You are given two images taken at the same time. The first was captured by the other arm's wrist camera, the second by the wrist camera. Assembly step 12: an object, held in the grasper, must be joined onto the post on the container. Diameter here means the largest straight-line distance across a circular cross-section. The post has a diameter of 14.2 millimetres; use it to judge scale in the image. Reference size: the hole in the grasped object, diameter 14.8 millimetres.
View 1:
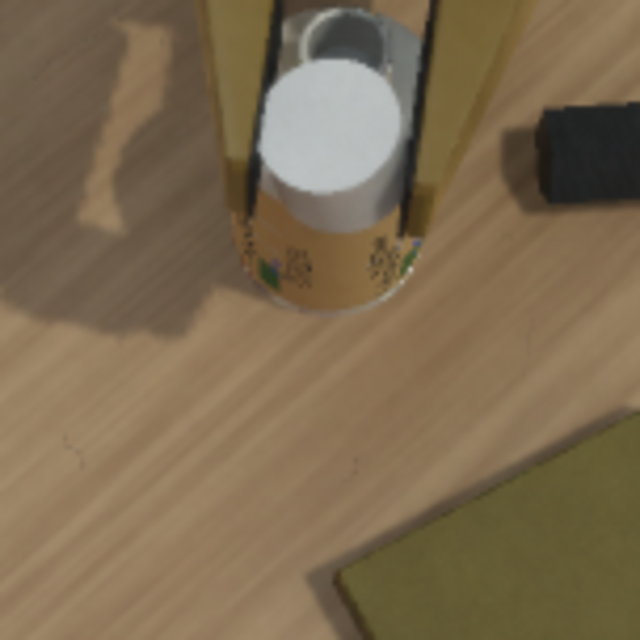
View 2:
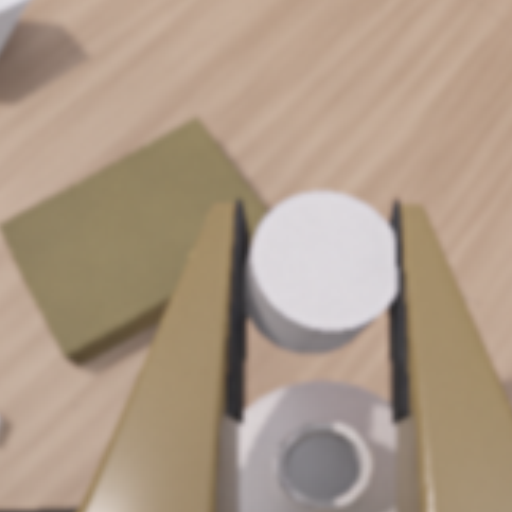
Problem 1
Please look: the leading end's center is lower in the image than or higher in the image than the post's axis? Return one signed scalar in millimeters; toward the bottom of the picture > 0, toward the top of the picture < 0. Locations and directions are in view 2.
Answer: -24.3
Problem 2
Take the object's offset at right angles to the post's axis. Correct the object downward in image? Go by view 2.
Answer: Yes
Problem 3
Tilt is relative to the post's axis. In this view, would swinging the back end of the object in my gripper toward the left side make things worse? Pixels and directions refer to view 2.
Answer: No
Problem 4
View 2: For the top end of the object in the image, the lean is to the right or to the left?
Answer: right
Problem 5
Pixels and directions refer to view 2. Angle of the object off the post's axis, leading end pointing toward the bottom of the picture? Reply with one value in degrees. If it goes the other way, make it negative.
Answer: 0
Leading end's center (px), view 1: (343, 169)
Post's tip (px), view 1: (346, 48)
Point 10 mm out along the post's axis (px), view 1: (349, 17)
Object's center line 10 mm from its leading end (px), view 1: (332, 139)
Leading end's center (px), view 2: (308, 293)
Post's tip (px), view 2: (323, 464)
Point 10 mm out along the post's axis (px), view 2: (324, 459)
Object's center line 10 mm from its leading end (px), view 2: (321, 270)
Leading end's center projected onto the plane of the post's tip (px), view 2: (309, 316)
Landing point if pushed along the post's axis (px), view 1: (339, 203)
